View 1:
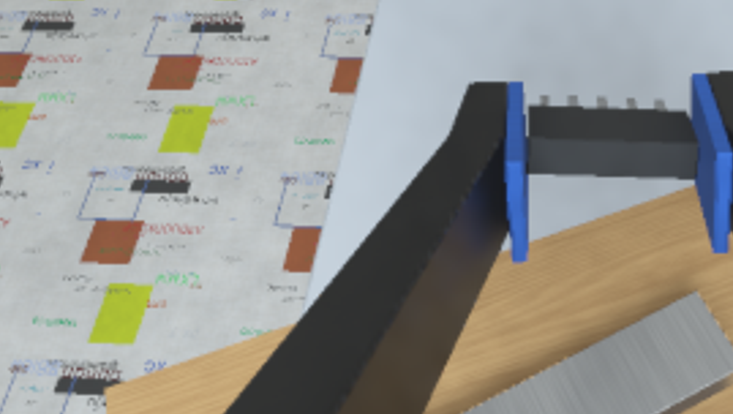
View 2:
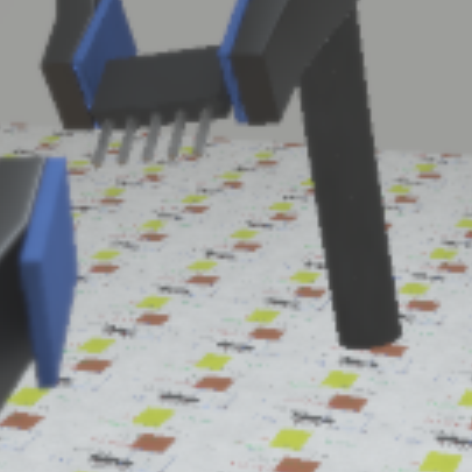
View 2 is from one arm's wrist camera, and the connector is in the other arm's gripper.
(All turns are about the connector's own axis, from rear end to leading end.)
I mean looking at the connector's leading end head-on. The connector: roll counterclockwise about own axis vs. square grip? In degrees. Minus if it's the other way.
5

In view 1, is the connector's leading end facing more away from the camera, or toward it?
Away
